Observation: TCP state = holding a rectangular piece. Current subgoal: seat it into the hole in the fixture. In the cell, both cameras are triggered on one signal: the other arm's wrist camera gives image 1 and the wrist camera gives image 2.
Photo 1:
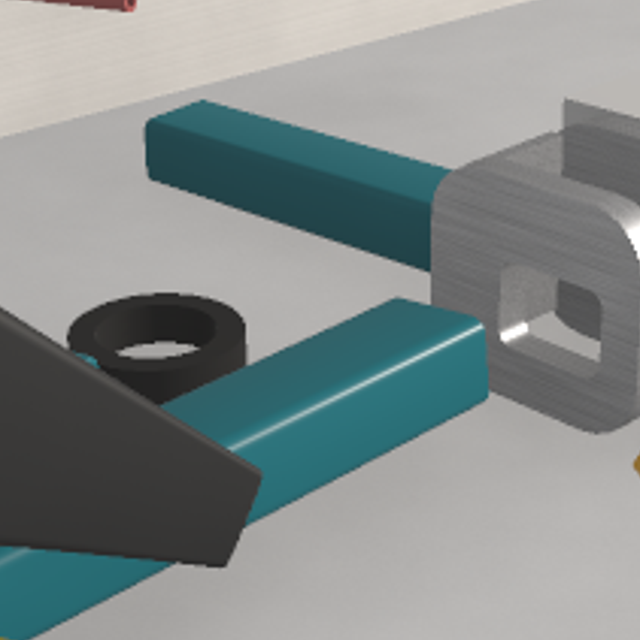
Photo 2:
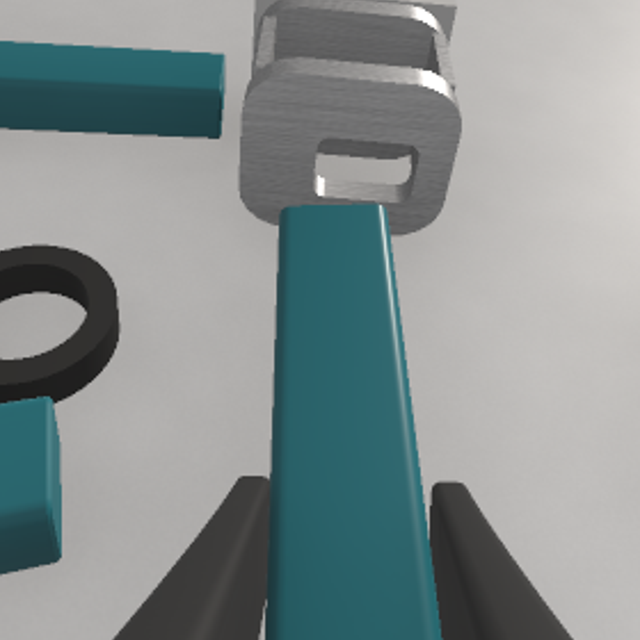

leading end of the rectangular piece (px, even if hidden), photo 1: (440, 348)
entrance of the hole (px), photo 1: (548, 319)
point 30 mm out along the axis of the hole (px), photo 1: (429, 374)
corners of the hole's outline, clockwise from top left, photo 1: (500, 257), (602, 294), (598, 383), (498, 343)
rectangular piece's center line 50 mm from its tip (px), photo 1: (232, 450)
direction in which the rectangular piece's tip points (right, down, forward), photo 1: [0.77, -0.33, 0.54]
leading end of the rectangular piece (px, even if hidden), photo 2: (333, 232)
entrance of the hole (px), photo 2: (365, 171)
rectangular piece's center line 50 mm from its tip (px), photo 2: (343, 449)
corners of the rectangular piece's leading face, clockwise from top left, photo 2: (281, 206), (384, 203), (381, 256), (284, 259)
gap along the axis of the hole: 20.1 mm
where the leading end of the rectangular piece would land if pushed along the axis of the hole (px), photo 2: (334, 171)
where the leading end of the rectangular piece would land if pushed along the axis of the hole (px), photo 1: (518, 313)

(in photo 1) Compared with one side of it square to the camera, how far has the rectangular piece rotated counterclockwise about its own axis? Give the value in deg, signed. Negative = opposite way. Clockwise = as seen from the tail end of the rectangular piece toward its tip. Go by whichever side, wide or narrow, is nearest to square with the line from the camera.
-31.4

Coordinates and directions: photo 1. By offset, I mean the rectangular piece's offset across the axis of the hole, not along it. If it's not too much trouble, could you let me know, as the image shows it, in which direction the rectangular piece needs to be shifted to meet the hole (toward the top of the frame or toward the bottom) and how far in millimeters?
Toward the bottom of the frame, 3.3 mm

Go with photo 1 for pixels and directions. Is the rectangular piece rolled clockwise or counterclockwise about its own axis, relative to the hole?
counterclockwise

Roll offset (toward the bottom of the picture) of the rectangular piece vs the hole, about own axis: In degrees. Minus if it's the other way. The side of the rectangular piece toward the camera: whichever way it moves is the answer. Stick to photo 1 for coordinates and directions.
-5.8

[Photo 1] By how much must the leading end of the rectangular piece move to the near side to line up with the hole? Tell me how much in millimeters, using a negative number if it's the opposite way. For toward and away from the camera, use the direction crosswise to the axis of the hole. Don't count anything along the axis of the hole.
6.2

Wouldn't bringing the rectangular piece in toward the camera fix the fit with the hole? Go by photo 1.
Yes

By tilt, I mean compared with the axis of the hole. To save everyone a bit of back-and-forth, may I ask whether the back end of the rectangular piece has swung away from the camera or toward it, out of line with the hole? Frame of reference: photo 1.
Toward

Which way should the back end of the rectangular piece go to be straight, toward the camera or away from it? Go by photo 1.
Away from the camera, by 2.1°.
